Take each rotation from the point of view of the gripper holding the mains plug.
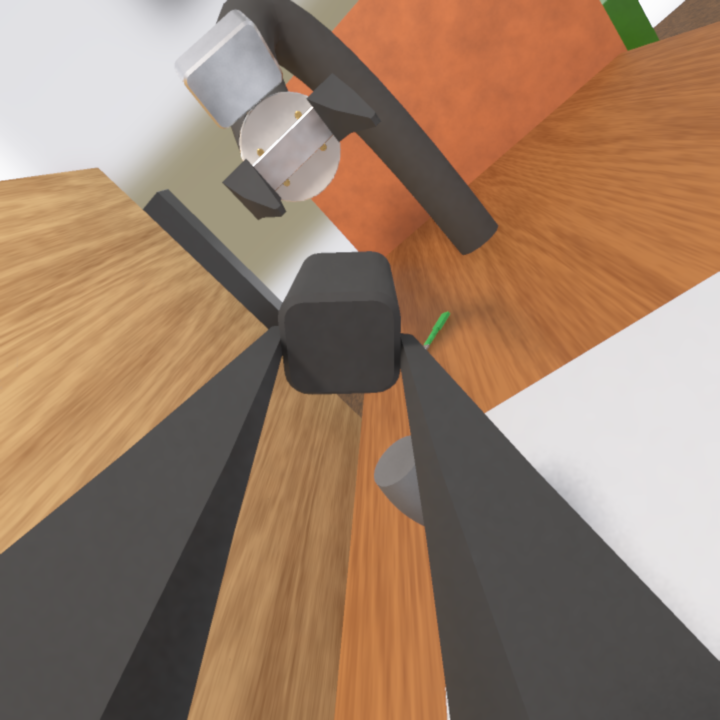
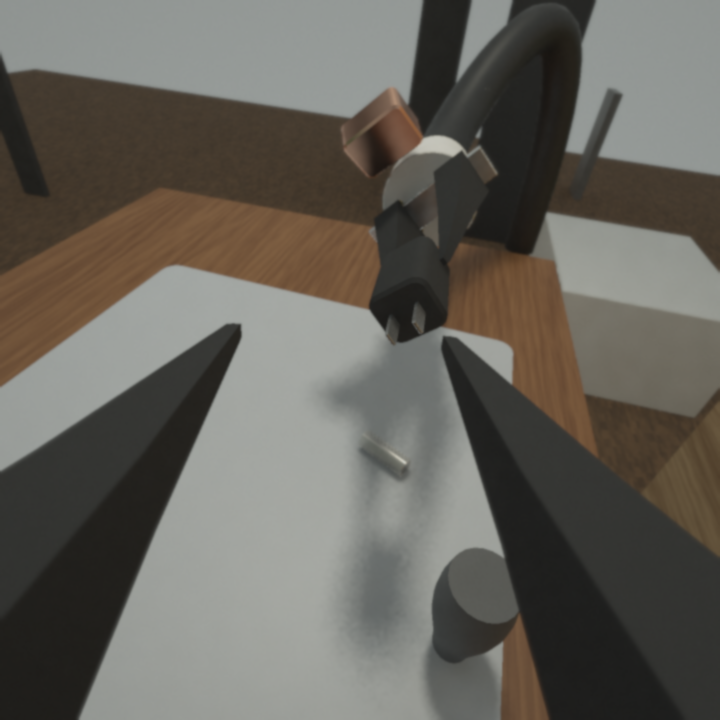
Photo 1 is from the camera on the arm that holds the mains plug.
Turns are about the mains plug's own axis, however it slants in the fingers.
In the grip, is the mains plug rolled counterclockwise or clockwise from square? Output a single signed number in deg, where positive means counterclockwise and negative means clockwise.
6
